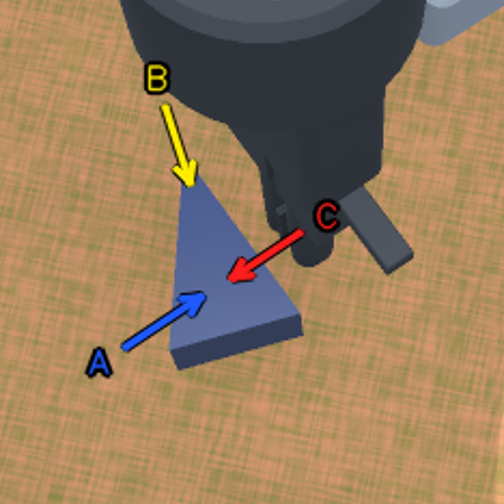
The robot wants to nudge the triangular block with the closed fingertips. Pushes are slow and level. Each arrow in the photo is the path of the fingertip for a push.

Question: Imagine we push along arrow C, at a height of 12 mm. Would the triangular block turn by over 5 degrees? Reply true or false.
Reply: false
